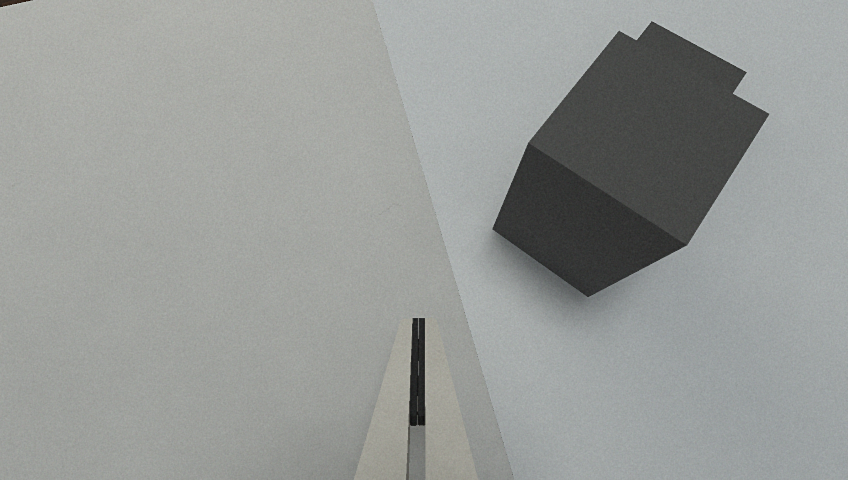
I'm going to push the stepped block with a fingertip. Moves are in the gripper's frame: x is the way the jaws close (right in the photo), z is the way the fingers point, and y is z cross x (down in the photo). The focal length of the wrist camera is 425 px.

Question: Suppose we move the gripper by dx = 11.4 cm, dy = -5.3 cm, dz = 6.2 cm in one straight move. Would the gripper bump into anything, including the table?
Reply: Yes.
